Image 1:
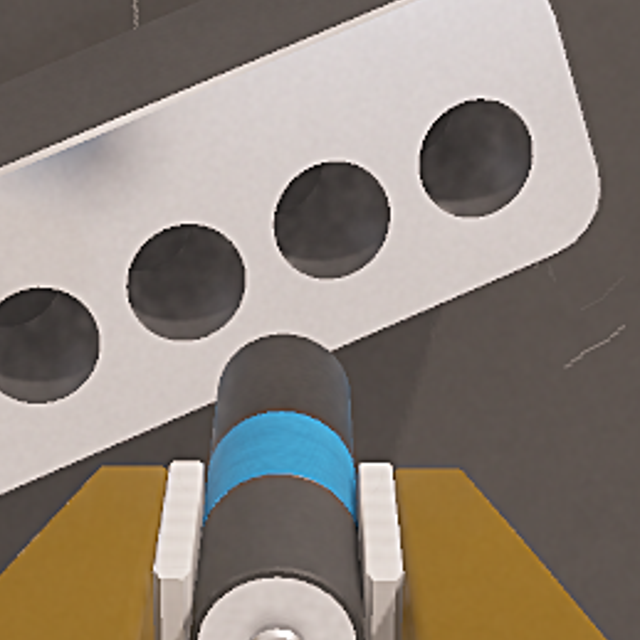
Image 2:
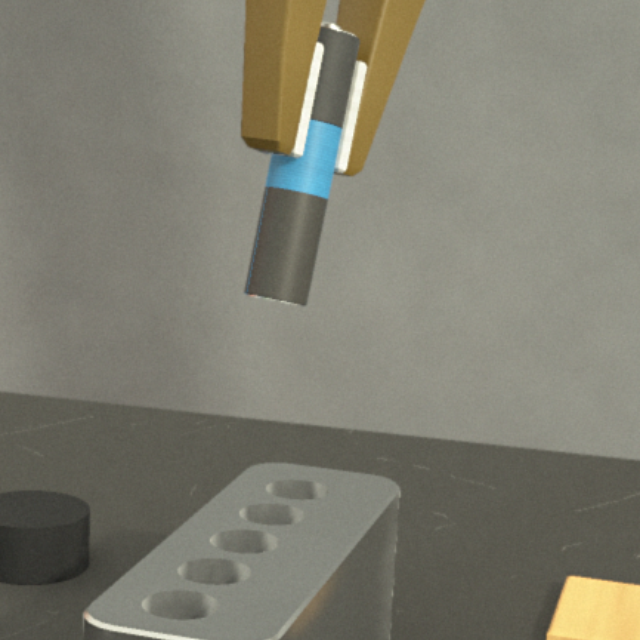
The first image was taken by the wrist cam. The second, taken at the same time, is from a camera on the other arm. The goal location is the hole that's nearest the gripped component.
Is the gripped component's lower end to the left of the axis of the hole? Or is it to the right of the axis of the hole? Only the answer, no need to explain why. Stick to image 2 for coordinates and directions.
Right

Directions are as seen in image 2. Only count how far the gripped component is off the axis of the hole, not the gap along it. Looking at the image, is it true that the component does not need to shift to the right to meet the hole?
Yes

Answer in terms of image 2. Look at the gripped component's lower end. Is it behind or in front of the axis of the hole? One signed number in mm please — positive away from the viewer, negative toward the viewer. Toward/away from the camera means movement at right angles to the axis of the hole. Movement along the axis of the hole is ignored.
-1

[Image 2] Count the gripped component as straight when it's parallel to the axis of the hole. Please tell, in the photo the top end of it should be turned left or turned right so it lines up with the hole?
left

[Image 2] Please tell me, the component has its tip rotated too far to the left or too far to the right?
Too far to the left.

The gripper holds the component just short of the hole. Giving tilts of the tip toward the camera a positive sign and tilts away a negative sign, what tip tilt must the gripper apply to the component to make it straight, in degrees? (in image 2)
-12°

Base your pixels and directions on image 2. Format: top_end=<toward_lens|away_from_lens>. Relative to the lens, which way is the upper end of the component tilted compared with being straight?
top_end=away_from_lens

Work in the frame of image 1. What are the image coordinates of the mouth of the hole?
(186, 283)

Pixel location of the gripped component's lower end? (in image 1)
(283, 395)

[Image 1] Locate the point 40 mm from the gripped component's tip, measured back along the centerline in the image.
(277, 619)

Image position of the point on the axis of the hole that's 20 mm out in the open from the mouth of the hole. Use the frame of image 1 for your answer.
(232, 346)

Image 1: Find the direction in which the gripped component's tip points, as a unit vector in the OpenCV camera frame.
[0.01, -0.41, 0.91]

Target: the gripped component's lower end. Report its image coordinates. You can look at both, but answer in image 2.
(275, 300)

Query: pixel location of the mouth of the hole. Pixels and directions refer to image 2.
(245, 541)

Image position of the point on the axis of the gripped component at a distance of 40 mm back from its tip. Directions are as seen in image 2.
(323, 57)

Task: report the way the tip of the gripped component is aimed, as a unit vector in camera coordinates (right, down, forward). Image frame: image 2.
[-0.20, 0.98, 0.07]

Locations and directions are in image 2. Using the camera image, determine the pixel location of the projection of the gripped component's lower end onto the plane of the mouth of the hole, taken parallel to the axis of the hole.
(264, 544)

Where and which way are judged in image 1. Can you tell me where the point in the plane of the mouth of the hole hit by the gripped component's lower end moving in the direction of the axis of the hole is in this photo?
(176, 250)

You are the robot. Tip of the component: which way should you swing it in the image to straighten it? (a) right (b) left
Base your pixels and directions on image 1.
b
